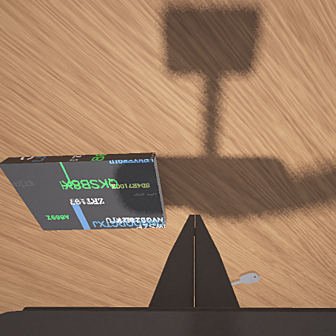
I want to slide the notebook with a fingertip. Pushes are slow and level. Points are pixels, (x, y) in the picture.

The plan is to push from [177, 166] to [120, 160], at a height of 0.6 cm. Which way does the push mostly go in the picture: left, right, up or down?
left

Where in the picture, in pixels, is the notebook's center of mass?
[93, 195]

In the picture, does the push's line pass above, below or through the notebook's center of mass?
Above it

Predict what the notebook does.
It slides, and turns counterclockwise by about 15° (seen from above).
